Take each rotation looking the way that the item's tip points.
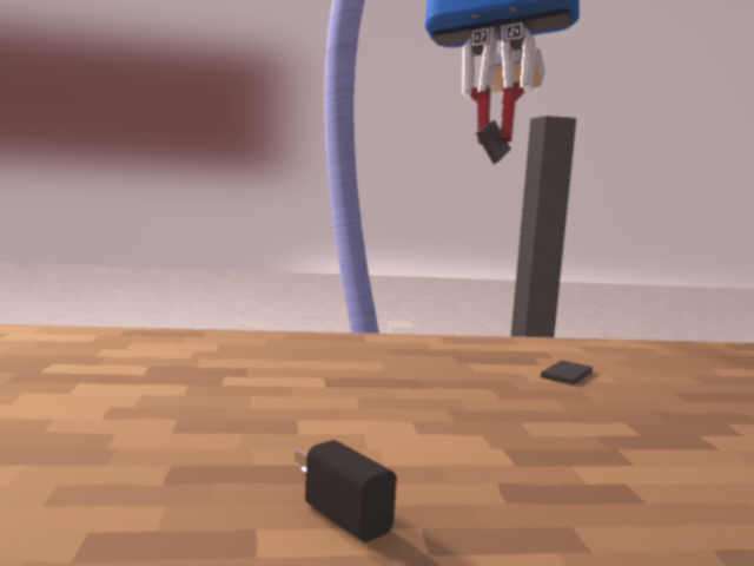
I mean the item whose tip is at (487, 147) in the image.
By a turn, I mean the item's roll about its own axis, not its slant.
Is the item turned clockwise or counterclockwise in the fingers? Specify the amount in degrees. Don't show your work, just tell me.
Clockwise, 24 deg

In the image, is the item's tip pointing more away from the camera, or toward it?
Toward
